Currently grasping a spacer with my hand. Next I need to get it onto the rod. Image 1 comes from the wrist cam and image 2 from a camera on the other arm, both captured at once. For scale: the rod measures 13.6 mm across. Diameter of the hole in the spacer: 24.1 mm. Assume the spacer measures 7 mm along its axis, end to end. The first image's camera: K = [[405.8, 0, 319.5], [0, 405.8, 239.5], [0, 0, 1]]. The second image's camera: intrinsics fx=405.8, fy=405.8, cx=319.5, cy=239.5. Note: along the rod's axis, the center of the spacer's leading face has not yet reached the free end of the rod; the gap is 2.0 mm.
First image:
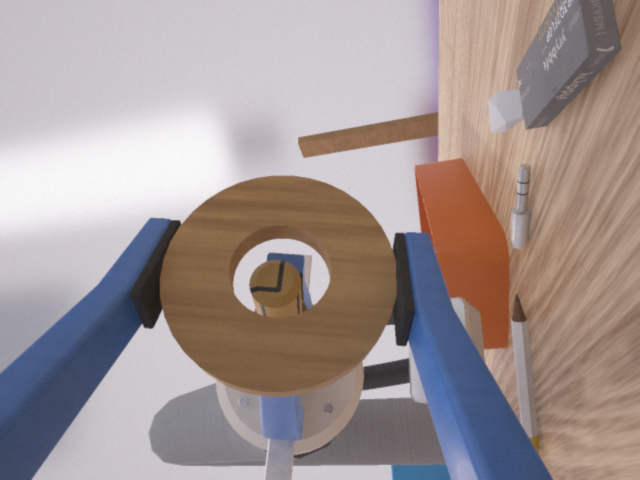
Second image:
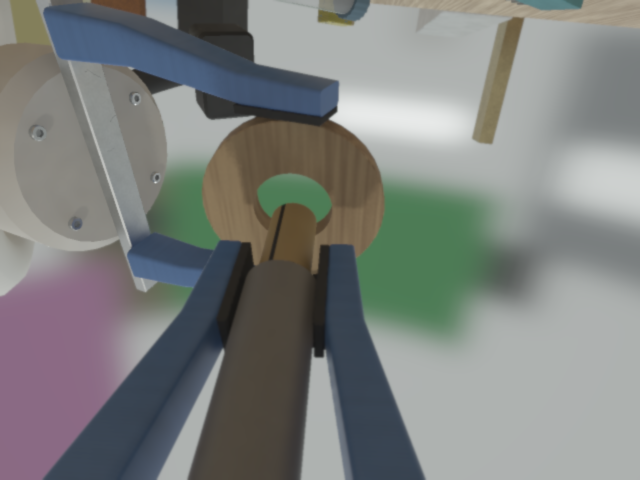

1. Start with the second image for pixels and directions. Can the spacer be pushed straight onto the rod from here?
Yes. It's lined up and straight, so slide it straight on.
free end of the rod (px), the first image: (274, 280)
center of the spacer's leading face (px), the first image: (281, 280)
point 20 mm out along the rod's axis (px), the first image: (268, 242)
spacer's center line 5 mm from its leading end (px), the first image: (280, 272)
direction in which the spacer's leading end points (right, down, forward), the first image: [-0.03, 0.49, 0.87]
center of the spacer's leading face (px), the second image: (292, 208)
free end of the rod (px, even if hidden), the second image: (294, 218)
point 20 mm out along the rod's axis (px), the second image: (301, 184)
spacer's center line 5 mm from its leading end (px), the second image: (294, 199)
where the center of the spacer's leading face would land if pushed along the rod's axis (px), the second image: (291, 212)
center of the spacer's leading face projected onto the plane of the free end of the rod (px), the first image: (282, 283)
